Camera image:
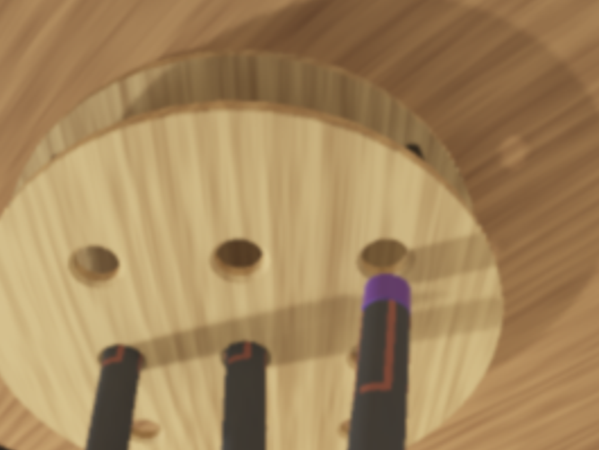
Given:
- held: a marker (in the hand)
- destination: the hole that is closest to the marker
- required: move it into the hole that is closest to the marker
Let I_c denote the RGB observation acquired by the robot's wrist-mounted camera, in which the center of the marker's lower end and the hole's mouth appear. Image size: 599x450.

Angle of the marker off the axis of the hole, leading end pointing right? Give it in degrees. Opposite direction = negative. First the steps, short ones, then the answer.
Leading end at (387, 289)
30 mm back along its center line: (382, 374)
If it were straight, that would be at (403, 376)
The difference has a component of 21.0 px left
At about 4.26 px/mm, that's 21.0 / 4.26 = 4.9 mm
Its back end leans asin(4.9 / 30) = 9° that way, so its leading end points right
Answer: 9
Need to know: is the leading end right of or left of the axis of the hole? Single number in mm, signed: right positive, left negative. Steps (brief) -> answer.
Leading end at (387, 289), hole at (386, 260)
Gap along the axis ≈ 6.5 mm
Pushed straight in, it lands at (384, 273)
Its miss has a component of 3.9 px left
Scale that way ≈ 3.7 px/mm
Offset = 3.9 / 3.7 = 1.1 mm
Answer: -1.1
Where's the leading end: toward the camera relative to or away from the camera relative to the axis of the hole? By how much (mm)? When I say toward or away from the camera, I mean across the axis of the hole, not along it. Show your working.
Leading end at (387, 289), hole at (386, 260)
Gap along the axis ≈ 6.5 mm
Pushed straight in, it lands at (384, 273)
Its miss has a component of 12.0 px away from the camera
Scale that way ≈ 2.78 px/mm
Offset = 12.0 / 2.78 = 4.3 mm
Answer: away, 4.3 mm
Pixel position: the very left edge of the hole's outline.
(362, 265)
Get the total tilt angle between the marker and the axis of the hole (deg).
10°
